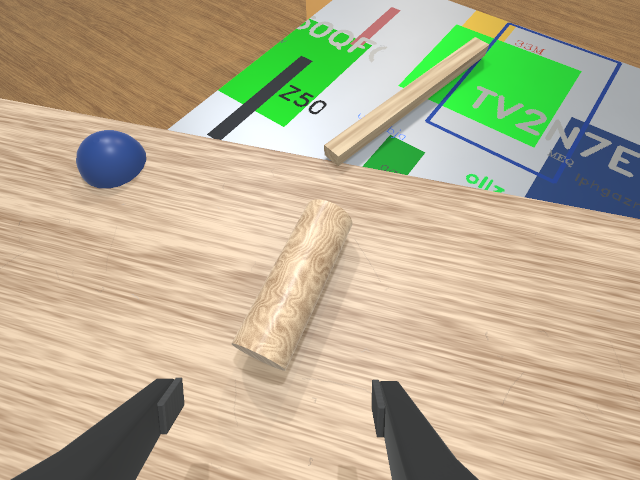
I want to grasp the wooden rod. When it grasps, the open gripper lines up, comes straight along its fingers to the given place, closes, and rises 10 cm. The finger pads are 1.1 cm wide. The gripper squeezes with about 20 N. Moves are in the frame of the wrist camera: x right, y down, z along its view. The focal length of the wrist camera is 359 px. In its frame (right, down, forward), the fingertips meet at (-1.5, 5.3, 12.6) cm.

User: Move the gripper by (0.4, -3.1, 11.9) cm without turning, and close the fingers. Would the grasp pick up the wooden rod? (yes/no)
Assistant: yes

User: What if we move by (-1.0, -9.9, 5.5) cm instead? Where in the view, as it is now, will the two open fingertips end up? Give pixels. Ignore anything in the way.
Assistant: (205, 150) and (336, 149)

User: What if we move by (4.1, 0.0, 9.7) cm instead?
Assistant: (308, 326) and (415, 326)
